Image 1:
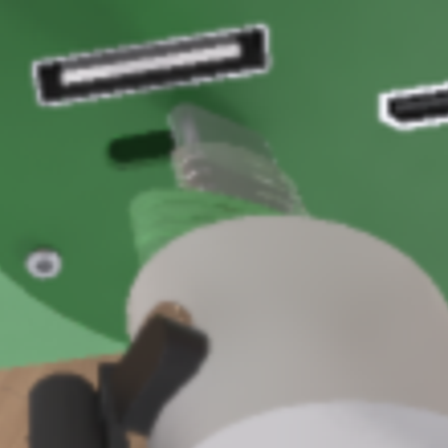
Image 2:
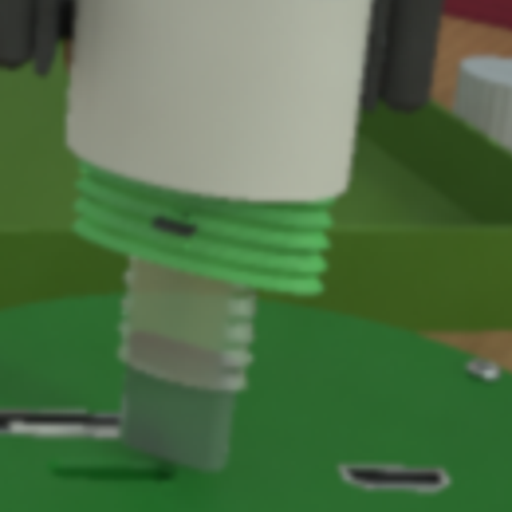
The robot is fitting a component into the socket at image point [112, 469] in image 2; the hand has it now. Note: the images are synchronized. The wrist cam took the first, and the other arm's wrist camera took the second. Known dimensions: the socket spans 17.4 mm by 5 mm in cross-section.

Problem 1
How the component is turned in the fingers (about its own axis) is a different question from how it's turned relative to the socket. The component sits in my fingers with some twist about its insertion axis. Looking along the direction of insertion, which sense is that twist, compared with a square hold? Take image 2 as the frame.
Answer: Clockwise
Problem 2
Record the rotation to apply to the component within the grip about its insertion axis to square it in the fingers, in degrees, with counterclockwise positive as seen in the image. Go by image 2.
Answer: +25°
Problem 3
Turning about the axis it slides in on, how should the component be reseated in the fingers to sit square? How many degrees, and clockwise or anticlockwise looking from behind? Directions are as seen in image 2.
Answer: 25 degrees anticlockwise
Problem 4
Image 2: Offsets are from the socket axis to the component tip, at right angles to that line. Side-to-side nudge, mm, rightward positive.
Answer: -8 mm
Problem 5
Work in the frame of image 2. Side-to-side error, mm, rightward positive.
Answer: 8 mm
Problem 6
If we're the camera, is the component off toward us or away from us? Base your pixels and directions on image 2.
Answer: away from us
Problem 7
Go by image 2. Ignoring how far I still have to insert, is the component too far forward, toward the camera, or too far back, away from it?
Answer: It's too far back.
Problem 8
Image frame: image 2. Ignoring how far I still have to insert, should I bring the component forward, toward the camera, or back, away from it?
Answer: I should bring it forward.
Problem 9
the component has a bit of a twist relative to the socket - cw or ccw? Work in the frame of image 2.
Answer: cw
